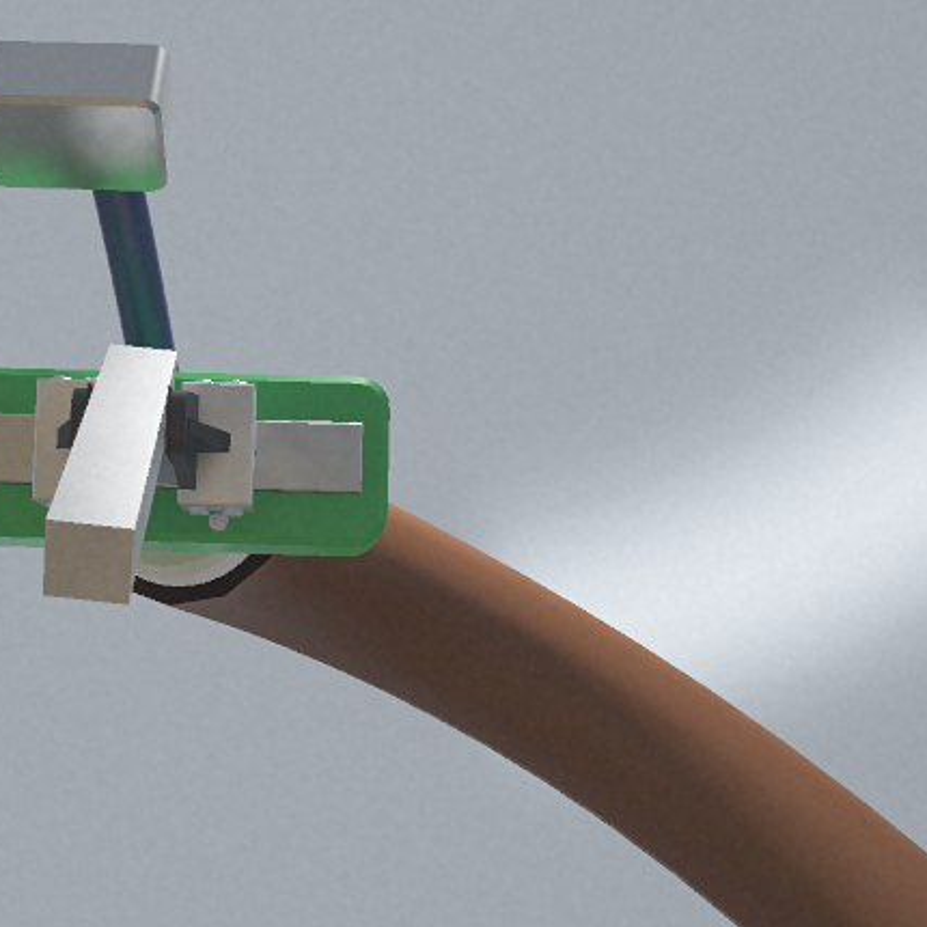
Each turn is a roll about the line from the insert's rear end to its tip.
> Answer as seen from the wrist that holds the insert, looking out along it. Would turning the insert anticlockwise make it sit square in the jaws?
No
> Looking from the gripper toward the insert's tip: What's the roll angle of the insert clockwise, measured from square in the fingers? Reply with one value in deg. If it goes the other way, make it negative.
-5.2
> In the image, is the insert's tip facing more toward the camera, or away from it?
Toward
